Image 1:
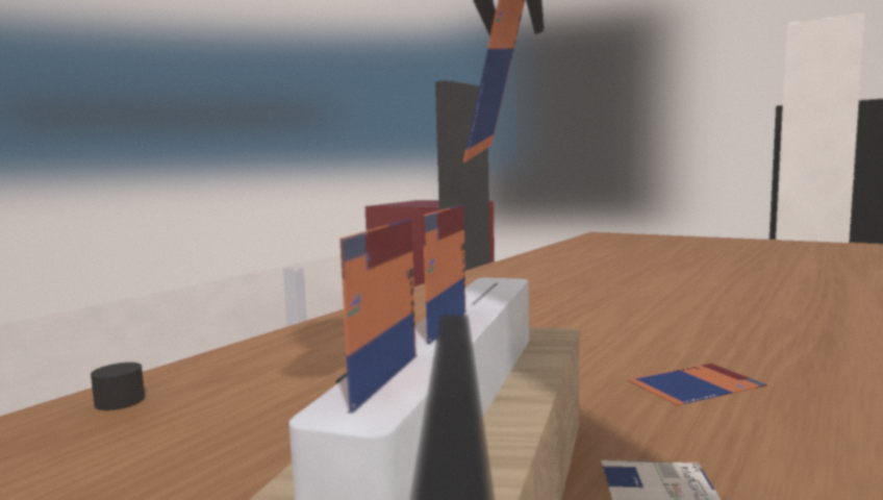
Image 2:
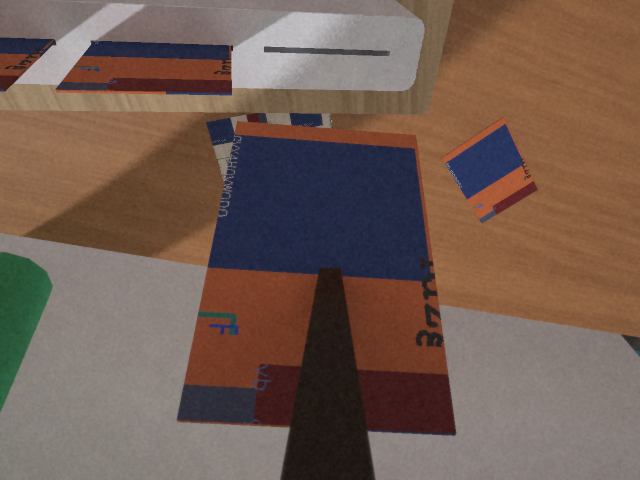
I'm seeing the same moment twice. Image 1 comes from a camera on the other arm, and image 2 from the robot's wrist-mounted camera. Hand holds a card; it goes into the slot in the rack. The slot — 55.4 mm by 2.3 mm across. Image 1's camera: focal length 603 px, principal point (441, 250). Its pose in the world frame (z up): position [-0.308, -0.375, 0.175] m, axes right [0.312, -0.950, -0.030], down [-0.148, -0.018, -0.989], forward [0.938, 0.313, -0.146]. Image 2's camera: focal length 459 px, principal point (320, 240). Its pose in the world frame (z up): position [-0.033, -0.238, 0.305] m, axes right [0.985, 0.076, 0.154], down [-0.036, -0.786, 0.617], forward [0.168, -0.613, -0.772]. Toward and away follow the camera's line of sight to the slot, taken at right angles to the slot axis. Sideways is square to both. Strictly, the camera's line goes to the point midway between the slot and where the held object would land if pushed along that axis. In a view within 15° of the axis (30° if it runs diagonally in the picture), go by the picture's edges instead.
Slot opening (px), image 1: (485, 292)
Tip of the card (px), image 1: (478, 152)
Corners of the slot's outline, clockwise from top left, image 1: (470, 304), (495, 282), (499, 282), (474, 304)
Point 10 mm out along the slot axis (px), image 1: (485, 274)
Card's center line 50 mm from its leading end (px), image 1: (501, 51)
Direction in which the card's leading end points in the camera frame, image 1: [-0.19, 0.91, 0.37]
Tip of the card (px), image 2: (327, 128)
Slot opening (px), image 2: (328, 51)
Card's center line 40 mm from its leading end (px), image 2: (323, 236)
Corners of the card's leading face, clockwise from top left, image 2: (241, 120), (411, 134), (410, 136), (242, 123)
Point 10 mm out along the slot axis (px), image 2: (332, 58)
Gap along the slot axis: 75.7 mm
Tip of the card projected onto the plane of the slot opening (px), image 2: (297, 52)
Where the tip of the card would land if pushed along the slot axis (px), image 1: (481, 298)

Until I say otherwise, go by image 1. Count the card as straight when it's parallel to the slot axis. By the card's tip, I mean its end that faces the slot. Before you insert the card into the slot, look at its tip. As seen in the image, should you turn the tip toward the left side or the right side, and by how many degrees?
The right side, 14 degrees

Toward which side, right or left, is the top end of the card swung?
right

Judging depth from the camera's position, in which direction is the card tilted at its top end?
Toward the camera's position

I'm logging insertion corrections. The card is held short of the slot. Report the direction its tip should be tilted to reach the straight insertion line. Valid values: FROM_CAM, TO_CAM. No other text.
TO_CAM

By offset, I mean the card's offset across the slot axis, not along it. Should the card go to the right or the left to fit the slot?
It should go to the right.

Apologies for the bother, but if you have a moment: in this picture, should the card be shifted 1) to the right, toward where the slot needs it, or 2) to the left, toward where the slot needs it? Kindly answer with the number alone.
1

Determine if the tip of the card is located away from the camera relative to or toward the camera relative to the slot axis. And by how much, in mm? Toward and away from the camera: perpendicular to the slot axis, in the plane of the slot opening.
Toward, 13.1 mm

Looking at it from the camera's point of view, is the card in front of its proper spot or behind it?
front

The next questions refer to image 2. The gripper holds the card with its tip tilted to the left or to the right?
The tip is tilted to the right.

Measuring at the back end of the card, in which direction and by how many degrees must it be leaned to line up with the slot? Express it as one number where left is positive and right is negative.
-16°
